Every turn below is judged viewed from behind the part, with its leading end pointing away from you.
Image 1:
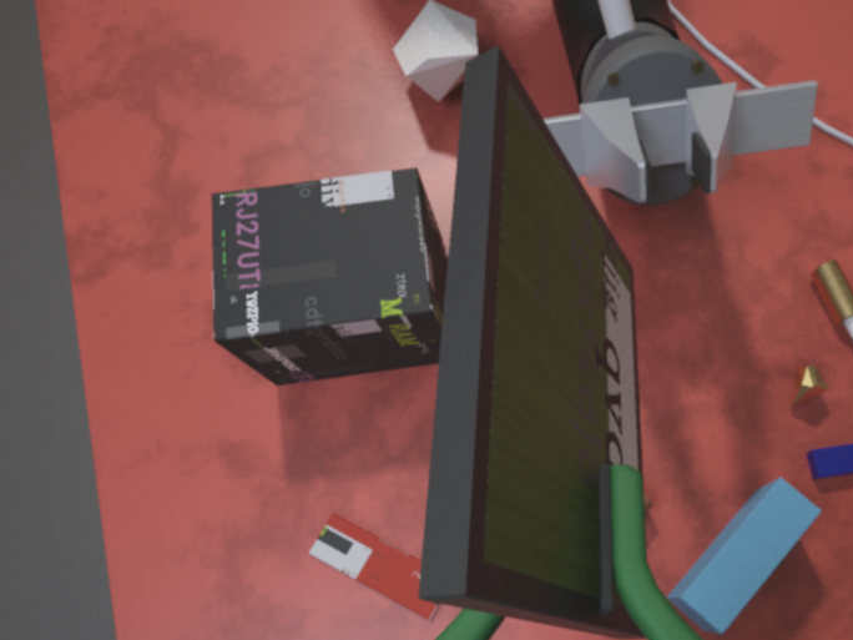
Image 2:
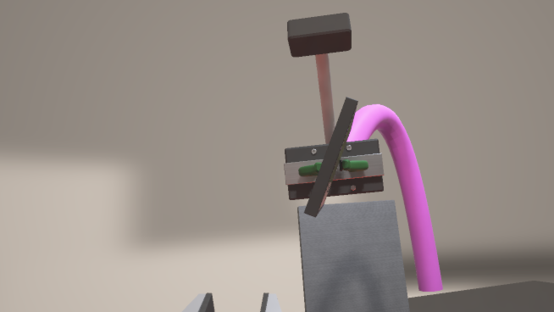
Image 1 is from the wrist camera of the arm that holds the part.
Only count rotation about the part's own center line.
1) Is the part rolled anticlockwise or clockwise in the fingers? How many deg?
26° anticlockwise

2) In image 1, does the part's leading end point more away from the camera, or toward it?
away

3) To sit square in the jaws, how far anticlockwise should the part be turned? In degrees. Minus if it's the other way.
-26
